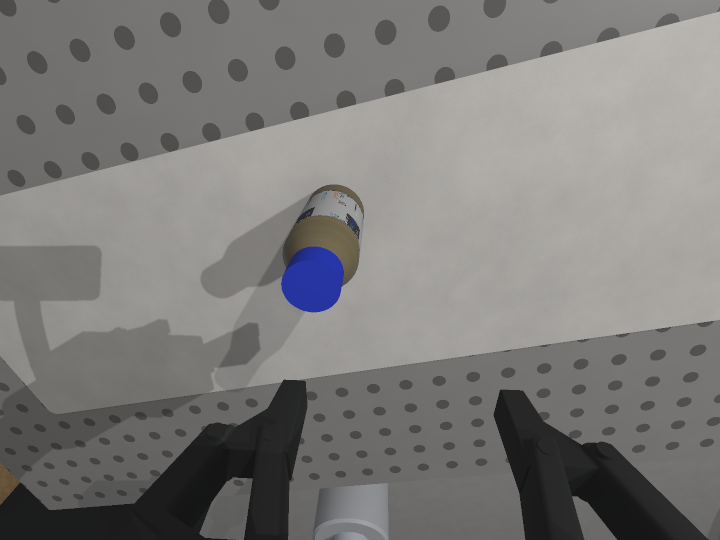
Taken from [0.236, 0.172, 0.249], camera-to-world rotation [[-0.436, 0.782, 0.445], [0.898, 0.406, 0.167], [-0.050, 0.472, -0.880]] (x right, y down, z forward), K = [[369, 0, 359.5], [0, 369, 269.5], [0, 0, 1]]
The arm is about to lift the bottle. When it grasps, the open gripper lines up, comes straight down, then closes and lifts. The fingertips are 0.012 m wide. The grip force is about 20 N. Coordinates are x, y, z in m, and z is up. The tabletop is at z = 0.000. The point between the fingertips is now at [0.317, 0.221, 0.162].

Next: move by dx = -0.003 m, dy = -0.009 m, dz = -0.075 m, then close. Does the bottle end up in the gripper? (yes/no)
no
